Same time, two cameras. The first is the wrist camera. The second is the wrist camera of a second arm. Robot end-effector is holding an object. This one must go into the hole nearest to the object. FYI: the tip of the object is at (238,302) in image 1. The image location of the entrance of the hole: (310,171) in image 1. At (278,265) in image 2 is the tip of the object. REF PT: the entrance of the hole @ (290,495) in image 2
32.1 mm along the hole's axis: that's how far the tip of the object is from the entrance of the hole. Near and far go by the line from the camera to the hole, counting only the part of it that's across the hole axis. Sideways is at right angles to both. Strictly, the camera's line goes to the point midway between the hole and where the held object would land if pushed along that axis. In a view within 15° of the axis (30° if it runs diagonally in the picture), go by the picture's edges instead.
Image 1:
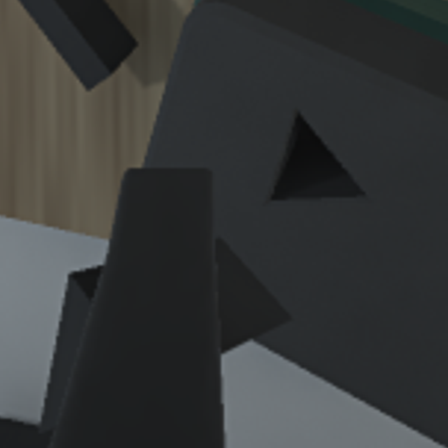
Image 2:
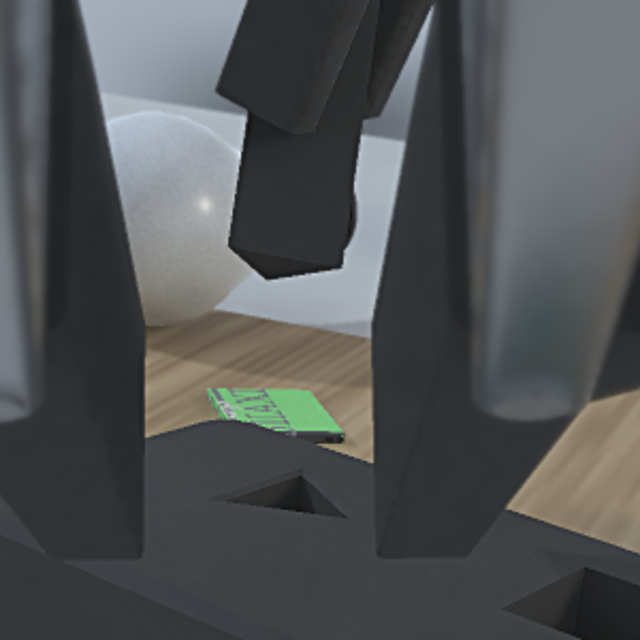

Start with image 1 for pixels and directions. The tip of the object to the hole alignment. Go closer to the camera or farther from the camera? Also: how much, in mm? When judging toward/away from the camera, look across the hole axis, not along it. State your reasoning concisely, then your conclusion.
Image 1: tip at (238,302), hole at (310,171)
Image 2: tip at (278,265), hole at (290,495)
Let g be the gap along the axis, d the offset away from image 1's camera, and s the offset to the right in image 1
s ≈ -2.8 mm
In image 1 it looks 20.7 mm out along the axis: 0.55 g + 0.83 d + 0.01 s = 20.7
In image 2 it looks 29.8 mm out along the axis: 0.94 g - 0.26 d - 0.23 s = 29.8
Solving: g = 32.1 mm, d = 3.7 mm
Final answer: closer, 3.7 mm

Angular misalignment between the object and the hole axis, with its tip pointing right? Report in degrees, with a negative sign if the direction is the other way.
16

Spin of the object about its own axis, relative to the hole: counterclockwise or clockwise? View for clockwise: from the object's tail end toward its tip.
counterclockwise

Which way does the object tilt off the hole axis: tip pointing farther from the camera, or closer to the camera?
farther
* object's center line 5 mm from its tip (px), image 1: (226,307)
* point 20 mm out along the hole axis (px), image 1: (283,241)
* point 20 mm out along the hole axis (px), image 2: (304,356)
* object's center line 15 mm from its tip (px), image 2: (294,156)
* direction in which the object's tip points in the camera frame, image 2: [-0.14, 0.98, -0.12]
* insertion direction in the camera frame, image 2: [-0.09, 0.93, 0.35]
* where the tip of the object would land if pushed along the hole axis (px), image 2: (258,494)
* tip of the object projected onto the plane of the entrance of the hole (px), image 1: (289,180)
